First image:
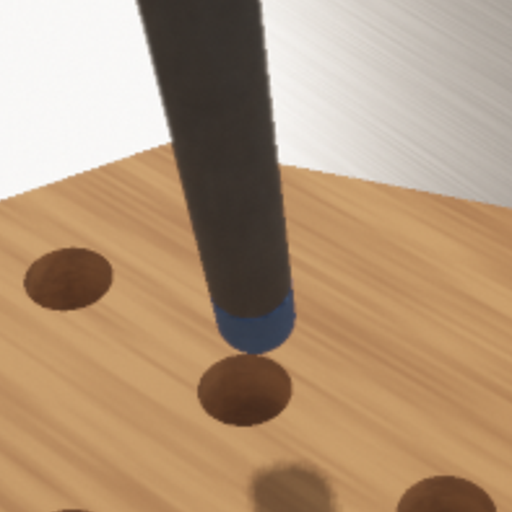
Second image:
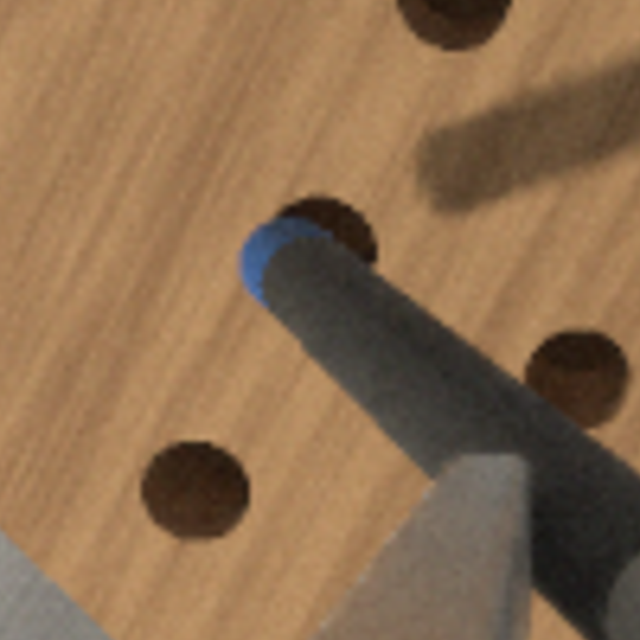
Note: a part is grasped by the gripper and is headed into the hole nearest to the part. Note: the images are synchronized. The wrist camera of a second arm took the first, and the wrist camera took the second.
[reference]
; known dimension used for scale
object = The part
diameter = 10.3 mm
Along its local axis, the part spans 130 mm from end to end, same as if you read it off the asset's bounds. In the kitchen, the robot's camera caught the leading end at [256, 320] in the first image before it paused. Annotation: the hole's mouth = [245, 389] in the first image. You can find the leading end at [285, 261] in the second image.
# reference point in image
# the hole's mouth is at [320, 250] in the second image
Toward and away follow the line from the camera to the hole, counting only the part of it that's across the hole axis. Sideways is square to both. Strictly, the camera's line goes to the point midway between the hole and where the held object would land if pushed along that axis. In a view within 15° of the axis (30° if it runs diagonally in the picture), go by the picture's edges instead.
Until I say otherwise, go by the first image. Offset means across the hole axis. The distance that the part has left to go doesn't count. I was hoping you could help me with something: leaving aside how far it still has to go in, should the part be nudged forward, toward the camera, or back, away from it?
forward
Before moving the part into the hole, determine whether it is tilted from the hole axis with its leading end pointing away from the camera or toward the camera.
away
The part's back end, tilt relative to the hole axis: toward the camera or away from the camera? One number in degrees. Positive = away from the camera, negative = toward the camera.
-20
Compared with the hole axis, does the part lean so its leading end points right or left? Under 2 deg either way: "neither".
right
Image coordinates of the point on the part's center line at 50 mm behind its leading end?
[220, 119]
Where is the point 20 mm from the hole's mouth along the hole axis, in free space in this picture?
[236, 286]
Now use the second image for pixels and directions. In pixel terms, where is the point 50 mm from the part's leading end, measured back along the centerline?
[401, 364]
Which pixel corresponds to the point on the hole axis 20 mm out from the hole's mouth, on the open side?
[295, 294]
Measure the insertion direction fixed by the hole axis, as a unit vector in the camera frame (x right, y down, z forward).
[-0.08, -0.27, 0.96]
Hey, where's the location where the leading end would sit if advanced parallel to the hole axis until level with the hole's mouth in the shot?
[300, 236]
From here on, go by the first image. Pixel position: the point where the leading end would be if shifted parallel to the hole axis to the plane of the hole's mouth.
[260, 378]
